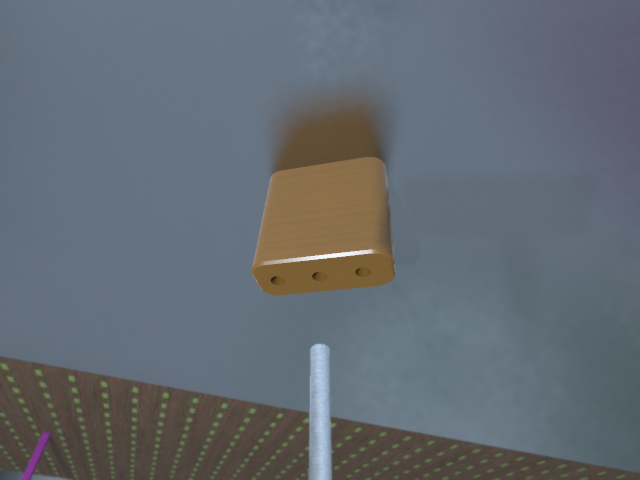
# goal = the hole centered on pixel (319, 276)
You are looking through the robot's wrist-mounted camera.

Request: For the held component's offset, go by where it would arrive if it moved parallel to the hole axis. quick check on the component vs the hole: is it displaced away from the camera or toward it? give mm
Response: toward the camera, 11.6 mm
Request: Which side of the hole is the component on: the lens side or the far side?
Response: the lens side
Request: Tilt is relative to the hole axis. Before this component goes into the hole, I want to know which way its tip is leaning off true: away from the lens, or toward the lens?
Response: Away from the lens
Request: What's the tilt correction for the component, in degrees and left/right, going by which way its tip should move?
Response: 3° right
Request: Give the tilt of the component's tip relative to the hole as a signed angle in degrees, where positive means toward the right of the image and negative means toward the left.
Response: -3°
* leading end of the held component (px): (319, 347)
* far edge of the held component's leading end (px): (319, 352)
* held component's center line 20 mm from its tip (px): (320, 416)
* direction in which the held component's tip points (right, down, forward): [0.00, -0.69, 0.73]
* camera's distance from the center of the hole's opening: 15.7 cm
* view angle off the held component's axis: 58°
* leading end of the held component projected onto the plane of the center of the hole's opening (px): (325, 256)
